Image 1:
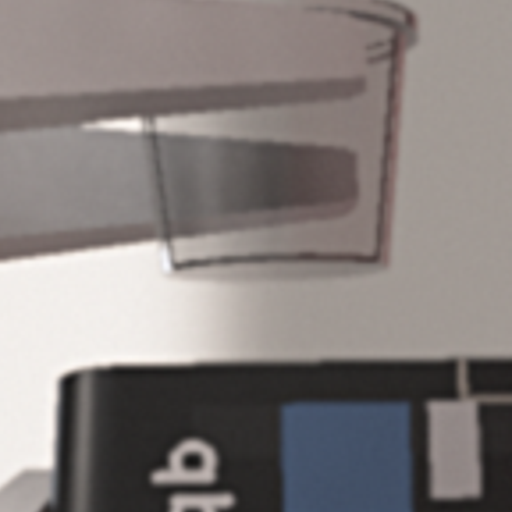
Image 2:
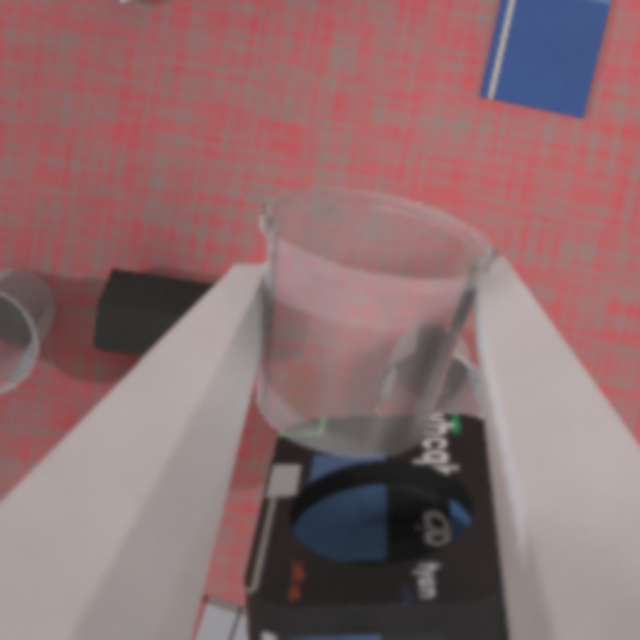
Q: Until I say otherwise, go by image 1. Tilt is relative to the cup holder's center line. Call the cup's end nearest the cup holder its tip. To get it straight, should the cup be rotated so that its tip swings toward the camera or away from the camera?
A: Toward the camera

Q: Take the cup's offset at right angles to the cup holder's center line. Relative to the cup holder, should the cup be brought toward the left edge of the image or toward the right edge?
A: It should be brought toward the right edge.

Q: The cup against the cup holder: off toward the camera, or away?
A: away

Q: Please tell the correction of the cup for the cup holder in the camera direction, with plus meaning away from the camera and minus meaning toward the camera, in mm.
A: -5.7 mm

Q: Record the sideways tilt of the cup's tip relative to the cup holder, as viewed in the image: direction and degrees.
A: Right, 2°

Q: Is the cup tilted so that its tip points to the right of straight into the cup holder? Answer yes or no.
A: yes

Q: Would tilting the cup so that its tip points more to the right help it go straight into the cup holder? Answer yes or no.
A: no
